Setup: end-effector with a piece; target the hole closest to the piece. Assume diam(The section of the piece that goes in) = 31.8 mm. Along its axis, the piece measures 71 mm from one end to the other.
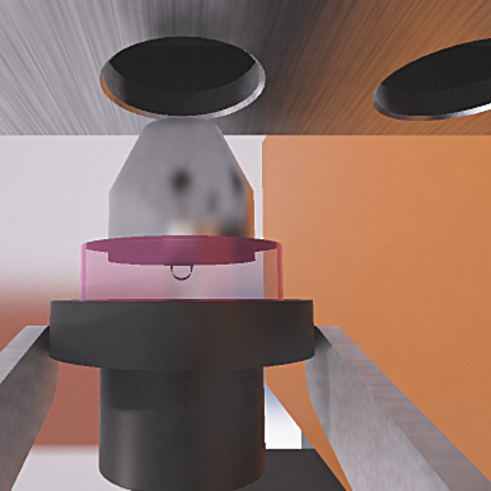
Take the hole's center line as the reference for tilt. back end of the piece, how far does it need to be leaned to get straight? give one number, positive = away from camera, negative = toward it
-4°

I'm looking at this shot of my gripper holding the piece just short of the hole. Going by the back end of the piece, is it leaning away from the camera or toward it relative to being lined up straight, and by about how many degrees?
Away from the camera, 4°

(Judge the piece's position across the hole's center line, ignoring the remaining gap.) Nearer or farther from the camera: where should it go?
farther

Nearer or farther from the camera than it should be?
nearer

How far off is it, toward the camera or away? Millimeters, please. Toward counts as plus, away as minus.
+1.8 mm
